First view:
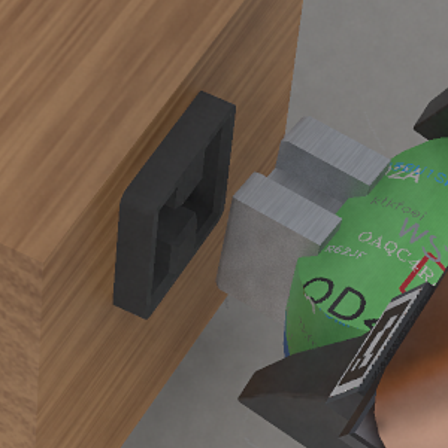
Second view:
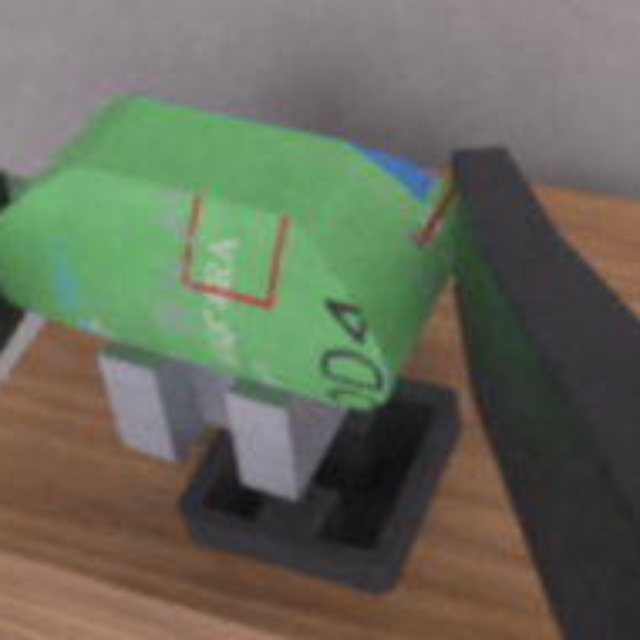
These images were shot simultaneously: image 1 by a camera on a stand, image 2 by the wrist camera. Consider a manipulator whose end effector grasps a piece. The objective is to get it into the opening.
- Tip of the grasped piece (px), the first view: (258, 199)
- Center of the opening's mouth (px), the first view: (190, 212)
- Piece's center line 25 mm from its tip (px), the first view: (385, 270)
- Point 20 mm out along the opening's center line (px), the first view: (296, 259)
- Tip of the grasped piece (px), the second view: (252, 407)
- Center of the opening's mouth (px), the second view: (320, 450)
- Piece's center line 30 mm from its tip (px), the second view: (223, 223)
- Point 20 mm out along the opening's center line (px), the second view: (293, 346)
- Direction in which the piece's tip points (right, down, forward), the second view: [0.06, 0.68, 0.73]
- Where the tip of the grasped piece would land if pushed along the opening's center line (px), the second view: (266, 452)
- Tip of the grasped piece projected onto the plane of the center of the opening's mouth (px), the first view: (209, 178)

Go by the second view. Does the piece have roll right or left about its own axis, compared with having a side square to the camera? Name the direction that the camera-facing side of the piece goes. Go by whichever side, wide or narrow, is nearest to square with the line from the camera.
Left

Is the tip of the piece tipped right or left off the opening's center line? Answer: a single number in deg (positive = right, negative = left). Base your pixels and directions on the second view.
-5

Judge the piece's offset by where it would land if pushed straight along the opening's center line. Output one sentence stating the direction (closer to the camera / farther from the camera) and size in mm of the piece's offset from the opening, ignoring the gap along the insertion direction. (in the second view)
The piece is 2.0 mm farther from the camera.

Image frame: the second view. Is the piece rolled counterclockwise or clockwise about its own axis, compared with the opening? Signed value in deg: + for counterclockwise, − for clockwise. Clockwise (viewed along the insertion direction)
-1

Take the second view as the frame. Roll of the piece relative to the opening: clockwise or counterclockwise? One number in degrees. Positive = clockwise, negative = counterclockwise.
1

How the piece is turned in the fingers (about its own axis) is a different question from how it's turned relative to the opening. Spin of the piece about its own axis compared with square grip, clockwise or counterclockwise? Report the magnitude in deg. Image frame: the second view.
Clockwise, 23°

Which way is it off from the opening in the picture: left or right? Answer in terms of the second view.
Left

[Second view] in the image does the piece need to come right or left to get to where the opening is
right

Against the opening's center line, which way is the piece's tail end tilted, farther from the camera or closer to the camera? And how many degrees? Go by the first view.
0°
